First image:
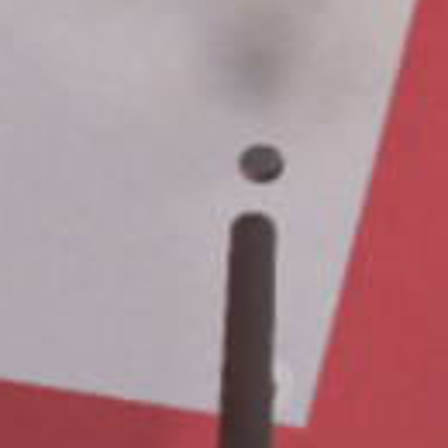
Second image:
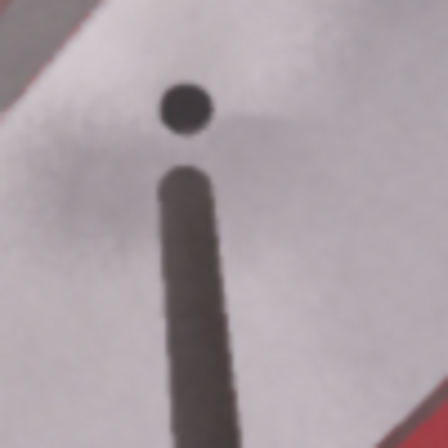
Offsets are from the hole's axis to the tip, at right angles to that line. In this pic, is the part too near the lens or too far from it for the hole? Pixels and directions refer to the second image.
Too far
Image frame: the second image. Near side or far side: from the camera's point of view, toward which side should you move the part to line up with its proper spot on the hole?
Near side
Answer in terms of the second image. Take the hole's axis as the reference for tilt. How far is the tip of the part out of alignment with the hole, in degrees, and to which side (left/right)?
2.6 degrees, left
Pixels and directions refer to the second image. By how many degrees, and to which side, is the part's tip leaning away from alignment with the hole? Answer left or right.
2.6 degrees, left
